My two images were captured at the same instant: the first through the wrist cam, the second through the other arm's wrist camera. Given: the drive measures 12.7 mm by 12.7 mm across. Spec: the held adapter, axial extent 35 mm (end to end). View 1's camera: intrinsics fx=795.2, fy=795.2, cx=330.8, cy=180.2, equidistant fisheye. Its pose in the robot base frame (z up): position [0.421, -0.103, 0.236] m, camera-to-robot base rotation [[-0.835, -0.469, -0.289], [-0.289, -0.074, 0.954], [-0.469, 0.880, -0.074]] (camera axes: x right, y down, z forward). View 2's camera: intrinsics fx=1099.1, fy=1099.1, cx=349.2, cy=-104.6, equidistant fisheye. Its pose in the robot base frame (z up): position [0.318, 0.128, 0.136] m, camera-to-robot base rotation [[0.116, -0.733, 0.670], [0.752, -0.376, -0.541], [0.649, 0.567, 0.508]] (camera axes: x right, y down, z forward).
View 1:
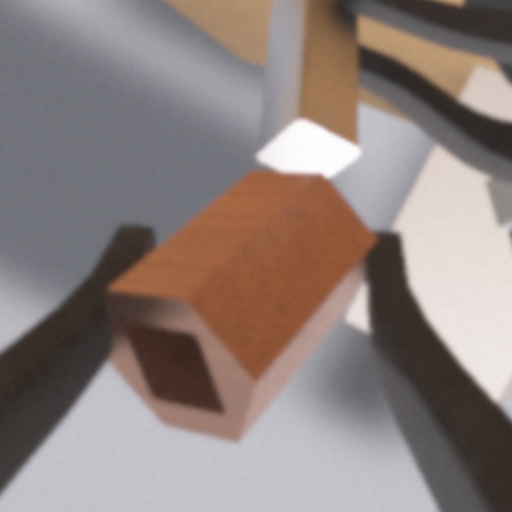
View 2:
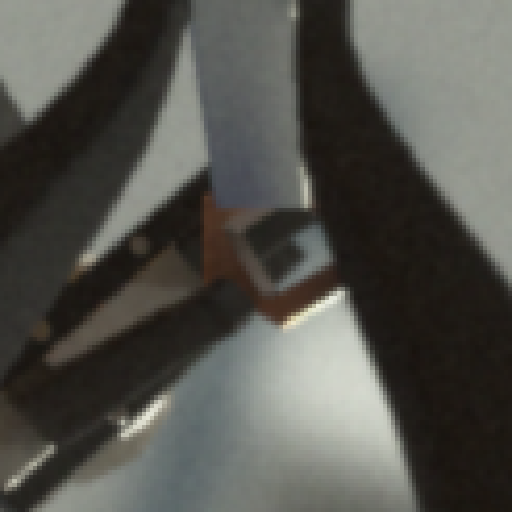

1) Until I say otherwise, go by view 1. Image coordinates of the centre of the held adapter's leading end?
(304, 234)

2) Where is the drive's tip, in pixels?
(307, 154)

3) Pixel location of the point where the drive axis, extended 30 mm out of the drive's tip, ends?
(300, 316)

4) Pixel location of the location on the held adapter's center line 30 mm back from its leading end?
(196, 345)

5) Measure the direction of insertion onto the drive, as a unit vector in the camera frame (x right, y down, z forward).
[0.02, -0.81, 0.59]

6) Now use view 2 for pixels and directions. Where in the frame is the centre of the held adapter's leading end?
(280, 240)

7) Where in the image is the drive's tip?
(264, 172)

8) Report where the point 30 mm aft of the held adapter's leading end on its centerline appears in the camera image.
(289, 243)

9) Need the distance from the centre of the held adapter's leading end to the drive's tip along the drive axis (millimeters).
15 mm

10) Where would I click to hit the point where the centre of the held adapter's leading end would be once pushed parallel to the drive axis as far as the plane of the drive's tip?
(274, 178)

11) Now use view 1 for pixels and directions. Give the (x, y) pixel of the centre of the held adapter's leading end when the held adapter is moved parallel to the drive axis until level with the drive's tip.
(307, 160)

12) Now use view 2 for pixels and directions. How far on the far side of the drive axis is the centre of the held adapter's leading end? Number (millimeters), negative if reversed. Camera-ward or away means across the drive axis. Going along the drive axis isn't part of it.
-1

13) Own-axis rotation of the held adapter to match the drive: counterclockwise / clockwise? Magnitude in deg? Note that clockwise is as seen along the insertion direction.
Counterclockwise, 31°

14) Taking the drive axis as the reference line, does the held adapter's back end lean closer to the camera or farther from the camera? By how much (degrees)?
Farther, 35°

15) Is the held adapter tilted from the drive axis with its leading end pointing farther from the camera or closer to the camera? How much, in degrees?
Closer, 35°

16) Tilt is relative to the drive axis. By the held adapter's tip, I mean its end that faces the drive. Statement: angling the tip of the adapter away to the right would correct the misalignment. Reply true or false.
true

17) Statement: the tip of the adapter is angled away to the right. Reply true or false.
false
